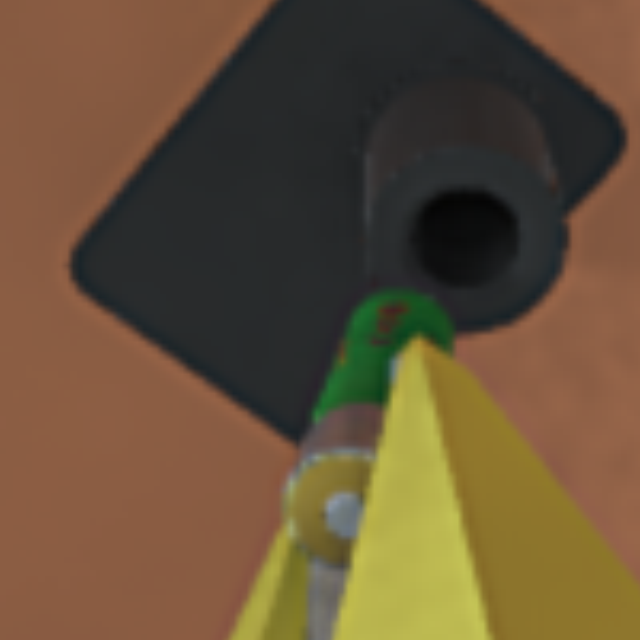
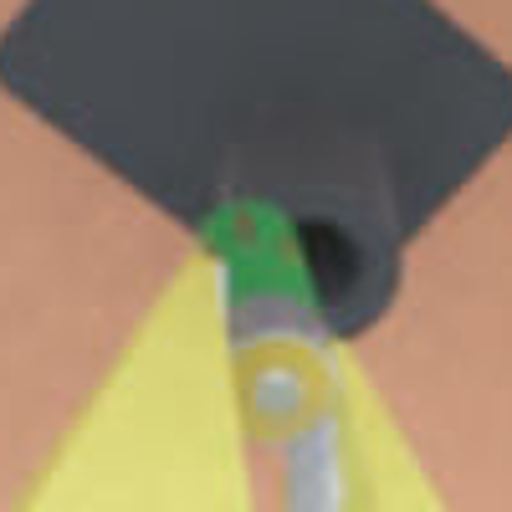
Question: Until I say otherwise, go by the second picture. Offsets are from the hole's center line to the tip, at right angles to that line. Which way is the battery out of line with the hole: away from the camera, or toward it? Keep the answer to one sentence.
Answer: It is out of line toward the camera.

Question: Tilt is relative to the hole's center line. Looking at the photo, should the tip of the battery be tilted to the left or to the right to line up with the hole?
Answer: To the right.

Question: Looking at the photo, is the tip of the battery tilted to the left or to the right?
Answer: To the left.

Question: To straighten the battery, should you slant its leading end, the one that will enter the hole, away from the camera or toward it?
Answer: toward

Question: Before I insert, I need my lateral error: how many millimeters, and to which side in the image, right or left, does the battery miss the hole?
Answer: 9.3 mm, left
